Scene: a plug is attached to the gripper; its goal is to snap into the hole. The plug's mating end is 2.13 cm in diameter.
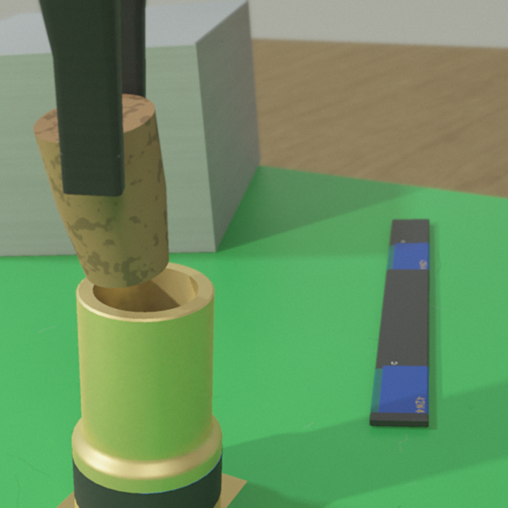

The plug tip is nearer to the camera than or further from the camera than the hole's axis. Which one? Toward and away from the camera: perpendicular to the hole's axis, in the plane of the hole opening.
Nearer
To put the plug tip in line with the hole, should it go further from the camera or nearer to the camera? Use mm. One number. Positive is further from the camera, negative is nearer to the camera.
+5.2
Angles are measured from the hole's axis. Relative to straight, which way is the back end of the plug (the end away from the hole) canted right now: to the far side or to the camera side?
Camera side
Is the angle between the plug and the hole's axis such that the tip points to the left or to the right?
Right
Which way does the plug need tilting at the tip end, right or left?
Left
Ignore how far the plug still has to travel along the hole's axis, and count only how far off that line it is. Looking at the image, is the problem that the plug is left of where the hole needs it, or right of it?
It's left of it.
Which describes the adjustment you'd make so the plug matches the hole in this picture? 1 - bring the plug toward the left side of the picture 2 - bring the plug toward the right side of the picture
2
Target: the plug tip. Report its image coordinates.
(127, 265)
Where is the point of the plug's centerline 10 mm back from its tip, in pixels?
(117, 221)
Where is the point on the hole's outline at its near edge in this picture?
(146, 312)
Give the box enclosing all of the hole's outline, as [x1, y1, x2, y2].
[92, 266, 198, 312]
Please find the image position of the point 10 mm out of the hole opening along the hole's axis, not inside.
(145, 244)
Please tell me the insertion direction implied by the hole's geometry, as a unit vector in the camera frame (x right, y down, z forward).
[-0.03, 0.92, 0.40]
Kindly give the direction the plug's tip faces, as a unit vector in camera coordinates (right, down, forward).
[0.12, 0.86, 0.50]
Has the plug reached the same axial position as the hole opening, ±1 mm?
No
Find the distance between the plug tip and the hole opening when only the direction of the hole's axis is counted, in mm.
7.7 mm
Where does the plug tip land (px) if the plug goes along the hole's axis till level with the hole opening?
(128, 299)
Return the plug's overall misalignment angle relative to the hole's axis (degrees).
11°
